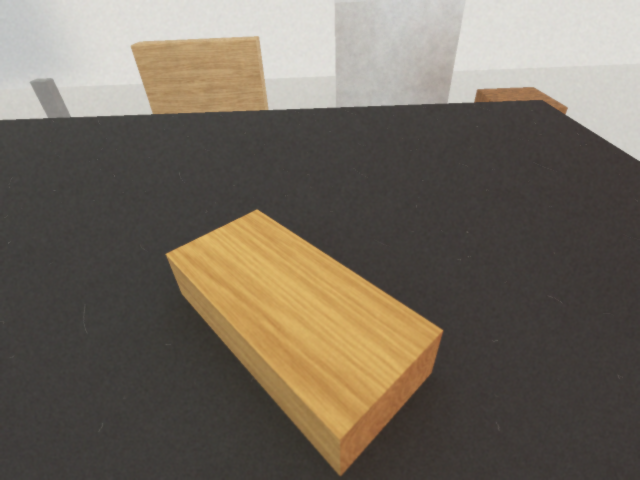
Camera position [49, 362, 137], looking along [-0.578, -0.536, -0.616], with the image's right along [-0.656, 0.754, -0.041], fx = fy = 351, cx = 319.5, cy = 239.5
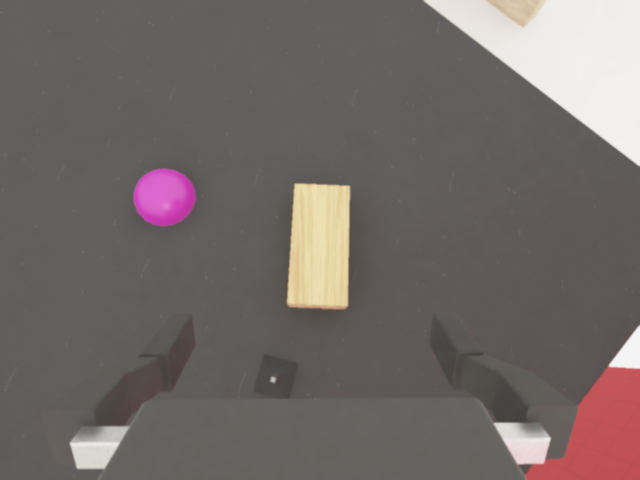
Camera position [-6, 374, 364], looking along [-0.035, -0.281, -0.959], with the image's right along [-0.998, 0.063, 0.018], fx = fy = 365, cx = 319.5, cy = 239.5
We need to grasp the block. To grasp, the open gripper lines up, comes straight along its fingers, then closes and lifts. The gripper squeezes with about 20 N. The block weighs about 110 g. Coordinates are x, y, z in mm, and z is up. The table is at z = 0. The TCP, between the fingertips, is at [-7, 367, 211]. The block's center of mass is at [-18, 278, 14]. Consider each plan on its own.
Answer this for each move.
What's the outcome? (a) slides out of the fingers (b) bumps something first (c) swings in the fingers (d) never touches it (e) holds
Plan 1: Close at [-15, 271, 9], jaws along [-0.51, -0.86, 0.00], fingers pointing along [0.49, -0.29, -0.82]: b
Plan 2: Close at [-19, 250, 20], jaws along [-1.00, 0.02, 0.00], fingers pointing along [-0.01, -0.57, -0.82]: e
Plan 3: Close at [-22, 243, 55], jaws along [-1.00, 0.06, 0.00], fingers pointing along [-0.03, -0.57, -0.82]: d
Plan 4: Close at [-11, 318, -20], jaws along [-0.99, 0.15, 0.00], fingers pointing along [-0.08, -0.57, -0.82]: b
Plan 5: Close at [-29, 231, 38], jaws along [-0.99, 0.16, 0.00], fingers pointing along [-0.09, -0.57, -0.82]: d
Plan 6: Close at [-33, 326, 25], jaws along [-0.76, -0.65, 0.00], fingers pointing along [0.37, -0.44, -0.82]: a
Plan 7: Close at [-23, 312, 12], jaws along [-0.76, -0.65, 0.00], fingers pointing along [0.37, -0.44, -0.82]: a
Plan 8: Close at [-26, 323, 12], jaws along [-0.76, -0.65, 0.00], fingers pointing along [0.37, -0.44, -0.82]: a
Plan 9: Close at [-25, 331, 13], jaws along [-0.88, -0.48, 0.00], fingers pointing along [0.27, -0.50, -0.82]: a
